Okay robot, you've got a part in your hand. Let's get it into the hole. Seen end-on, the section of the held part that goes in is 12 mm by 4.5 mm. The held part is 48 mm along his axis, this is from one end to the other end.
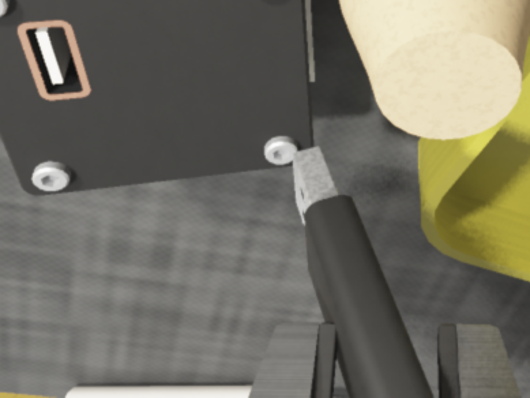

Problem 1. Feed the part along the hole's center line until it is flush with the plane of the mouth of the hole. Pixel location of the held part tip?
(304, 139)
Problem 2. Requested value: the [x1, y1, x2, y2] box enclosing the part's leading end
[291, 144, 322, 202]
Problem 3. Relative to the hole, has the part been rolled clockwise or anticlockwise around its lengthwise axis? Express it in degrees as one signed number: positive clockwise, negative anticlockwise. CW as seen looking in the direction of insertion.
0.0
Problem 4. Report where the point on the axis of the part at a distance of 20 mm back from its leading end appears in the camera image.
(345, 278)
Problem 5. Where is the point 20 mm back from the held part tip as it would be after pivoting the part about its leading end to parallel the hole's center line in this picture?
(317, 285)
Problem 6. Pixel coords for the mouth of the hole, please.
(55, 61)
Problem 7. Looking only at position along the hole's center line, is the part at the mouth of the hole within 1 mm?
no
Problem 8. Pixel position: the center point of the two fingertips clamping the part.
(387, 329)
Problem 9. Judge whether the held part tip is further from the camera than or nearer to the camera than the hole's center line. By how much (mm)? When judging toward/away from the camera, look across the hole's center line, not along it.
further, 14 mm
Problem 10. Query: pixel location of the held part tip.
(307, 174)
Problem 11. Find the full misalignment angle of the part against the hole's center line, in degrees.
11.5°
